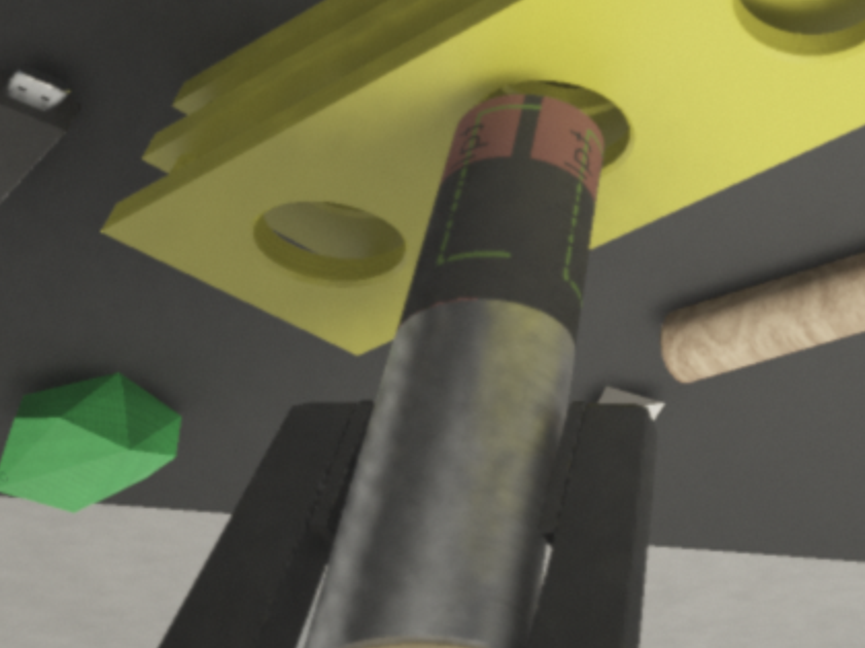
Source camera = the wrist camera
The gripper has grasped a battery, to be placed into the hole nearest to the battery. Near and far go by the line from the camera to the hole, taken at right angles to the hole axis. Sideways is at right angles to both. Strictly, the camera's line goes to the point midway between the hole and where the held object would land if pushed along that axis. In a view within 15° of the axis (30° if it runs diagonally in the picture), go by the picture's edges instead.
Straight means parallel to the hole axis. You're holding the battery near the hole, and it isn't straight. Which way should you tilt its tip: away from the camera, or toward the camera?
toward
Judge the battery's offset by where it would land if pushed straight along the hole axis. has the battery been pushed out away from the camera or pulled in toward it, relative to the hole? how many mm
pulled in toward the camera, 4.1 mm
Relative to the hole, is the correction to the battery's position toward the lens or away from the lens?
Away from the lens
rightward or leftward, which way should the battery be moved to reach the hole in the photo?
rightward
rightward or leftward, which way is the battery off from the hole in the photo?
leftward
